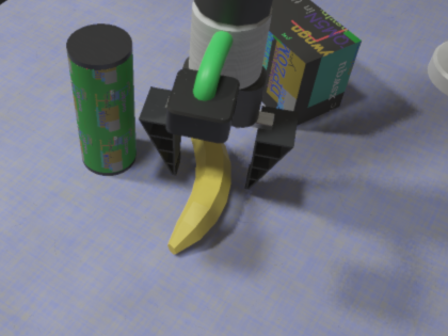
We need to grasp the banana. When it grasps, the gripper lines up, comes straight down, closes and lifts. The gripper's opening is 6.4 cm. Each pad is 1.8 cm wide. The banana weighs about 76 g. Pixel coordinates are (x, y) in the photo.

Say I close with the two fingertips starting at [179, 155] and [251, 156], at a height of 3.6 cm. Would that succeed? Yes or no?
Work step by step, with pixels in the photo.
Way in: clear.
Between the pads: nothing. They close 0.8 cm short of it.
Answer: No
